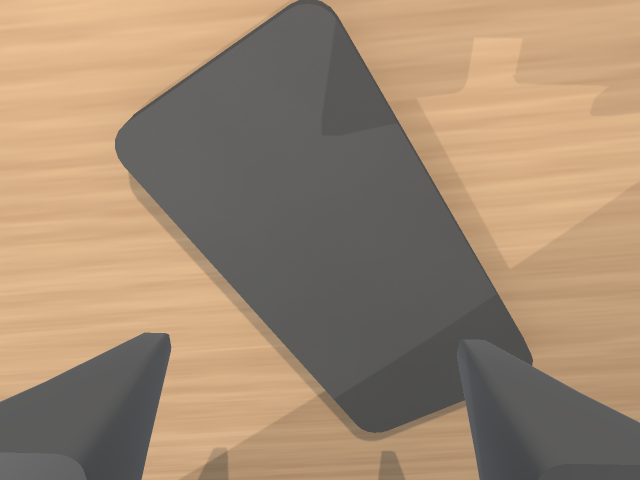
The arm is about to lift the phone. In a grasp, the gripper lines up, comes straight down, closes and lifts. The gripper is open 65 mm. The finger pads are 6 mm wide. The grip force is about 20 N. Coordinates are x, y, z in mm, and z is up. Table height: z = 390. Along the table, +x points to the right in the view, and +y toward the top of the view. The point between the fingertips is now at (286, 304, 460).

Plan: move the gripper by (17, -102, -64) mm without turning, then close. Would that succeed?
No

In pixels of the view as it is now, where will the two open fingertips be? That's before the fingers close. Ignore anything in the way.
(282, 414) and (432, 418)

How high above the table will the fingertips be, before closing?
6 mm
